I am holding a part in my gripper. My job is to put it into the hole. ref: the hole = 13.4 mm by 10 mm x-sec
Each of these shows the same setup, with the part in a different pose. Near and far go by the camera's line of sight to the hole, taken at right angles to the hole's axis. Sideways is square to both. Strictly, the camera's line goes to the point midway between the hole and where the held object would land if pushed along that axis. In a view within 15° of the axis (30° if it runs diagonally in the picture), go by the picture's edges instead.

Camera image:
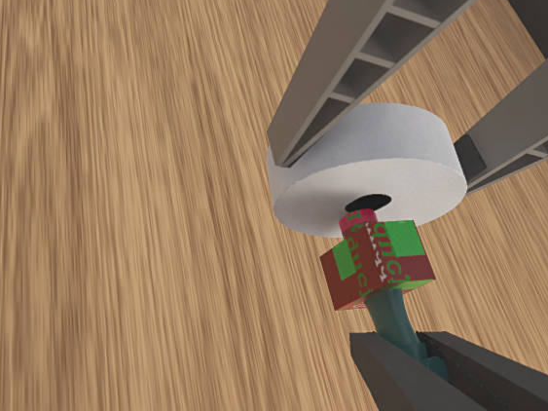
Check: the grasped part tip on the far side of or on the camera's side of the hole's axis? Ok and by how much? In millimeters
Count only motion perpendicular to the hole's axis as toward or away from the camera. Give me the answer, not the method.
far side, 3 mm
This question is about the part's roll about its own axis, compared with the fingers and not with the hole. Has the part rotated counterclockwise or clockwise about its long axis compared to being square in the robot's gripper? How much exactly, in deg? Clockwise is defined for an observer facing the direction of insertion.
clockwise, 15.4 degrees
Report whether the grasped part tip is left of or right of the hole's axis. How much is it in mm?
left, 4 mm
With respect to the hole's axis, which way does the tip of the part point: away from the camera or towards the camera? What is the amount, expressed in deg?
towards, 6.3 degrees
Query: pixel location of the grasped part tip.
(355, 216)
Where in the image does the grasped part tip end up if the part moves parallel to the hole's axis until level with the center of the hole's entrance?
(354, 210)

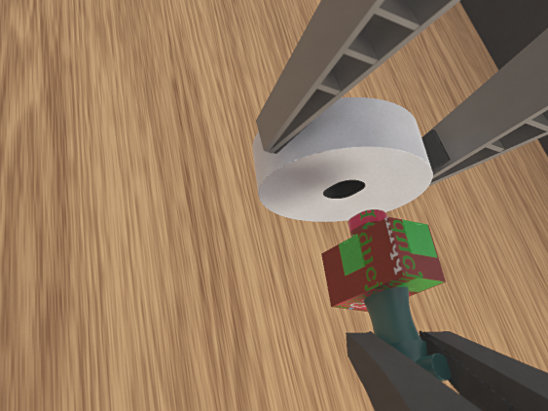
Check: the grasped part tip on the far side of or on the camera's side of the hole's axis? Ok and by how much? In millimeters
camera's side, 5 mm
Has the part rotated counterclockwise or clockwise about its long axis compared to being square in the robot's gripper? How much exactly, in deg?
clockwise, 26.4 degrees
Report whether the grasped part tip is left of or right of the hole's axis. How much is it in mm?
right, 4 mm
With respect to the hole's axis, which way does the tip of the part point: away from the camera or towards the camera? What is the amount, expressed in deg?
0.0 degrees
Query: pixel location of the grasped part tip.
(366, 217)
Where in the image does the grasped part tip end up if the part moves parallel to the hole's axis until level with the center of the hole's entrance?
(357, 179)

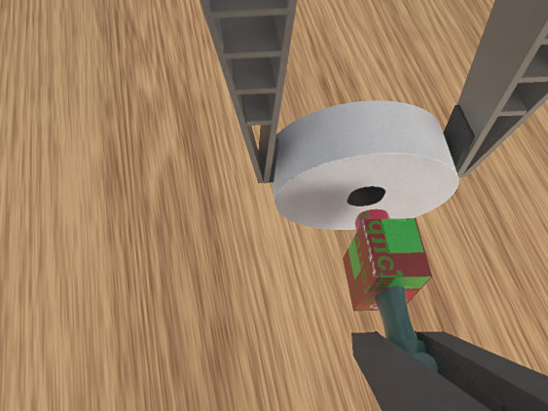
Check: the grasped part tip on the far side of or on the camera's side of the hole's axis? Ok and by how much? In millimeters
0 mm
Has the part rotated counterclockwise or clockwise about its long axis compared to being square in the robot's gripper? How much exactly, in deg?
0.0 degrees
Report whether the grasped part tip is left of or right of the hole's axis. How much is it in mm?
0 mm
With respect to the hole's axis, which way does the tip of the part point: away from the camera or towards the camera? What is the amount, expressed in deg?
0.0 degrees
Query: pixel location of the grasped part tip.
(371, 217)
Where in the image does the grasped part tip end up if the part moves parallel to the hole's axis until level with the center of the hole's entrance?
(366, 196)

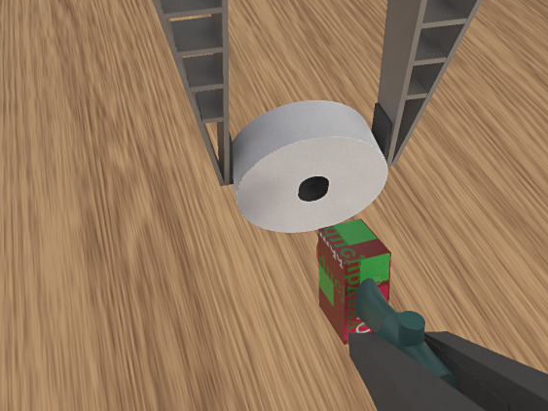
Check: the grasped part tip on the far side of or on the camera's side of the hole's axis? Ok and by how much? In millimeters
camera's side, 3 mm
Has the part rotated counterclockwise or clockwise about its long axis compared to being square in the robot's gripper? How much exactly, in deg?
counterclockwise, 3.6 degrees
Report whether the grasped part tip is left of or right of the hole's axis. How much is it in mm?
left, 2 mm
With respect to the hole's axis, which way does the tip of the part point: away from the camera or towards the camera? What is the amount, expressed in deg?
away, 14.5 degrees
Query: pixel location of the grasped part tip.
(328, 248)
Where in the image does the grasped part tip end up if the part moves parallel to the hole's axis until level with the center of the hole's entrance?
(306, 186)

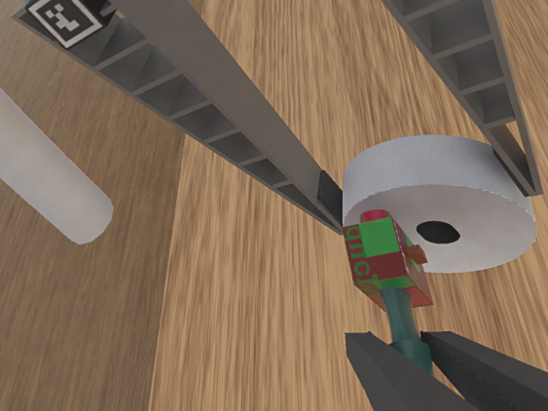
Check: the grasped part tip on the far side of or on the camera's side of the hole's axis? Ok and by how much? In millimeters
camera's side, 13 mm
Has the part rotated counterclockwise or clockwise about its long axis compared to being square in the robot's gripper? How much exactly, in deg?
counterclockwise, 28.2 degrees
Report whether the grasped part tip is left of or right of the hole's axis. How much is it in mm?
left, 16 mm
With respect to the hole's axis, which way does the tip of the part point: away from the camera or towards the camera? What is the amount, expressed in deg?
towards, 8.9 degrees
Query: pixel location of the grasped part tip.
(376, 217)
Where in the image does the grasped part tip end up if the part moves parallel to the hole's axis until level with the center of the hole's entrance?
(375, 207)

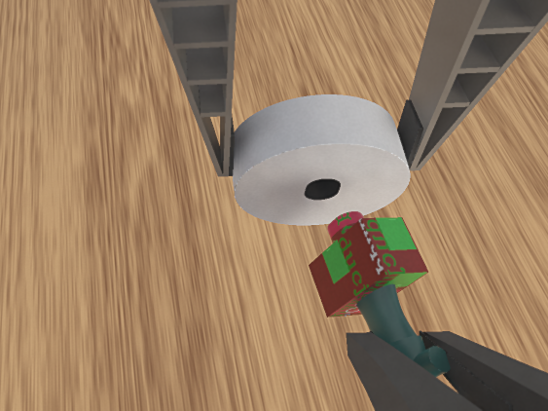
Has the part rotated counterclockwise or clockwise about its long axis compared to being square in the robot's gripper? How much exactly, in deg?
clockwise, 21.0 degrees
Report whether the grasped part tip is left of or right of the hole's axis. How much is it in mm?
right, 4 mm
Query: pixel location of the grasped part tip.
(344, 220)
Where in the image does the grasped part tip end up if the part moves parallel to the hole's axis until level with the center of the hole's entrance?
(336, 188)

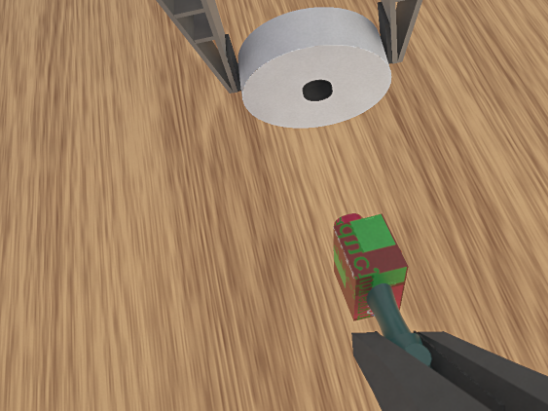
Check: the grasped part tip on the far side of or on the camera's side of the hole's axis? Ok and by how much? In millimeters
camera's side, 7 mm
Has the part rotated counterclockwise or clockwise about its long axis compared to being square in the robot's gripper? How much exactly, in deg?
counterclockwise, 9.1 degrees
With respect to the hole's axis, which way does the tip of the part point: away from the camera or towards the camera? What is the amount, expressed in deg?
away, 4.4 degrees
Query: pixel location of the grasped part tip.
(347, 223)
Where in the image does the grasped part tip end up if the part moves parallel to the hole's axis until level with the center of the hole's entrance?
(316, 78)

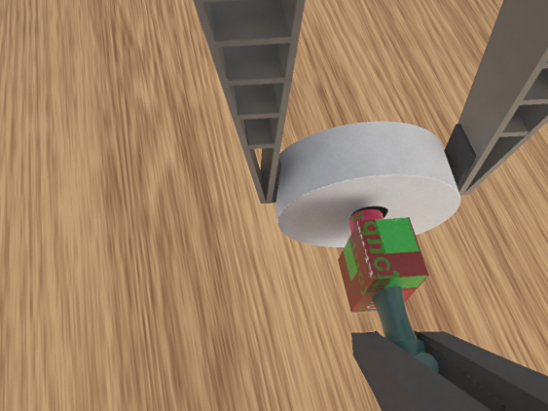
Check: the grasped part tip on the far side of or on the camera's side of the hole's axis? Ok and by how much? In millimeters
camera's side, 4 mm
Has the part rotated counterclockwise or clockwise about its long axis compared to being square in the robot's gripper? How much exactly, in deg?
0.0 degrees
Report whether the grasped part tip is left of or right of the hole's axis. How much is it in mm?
left, 1 mm
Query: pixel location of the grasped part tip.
(364, 217)
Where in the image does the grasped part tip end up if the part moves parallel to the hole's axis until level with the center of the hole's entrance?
(362, 210)
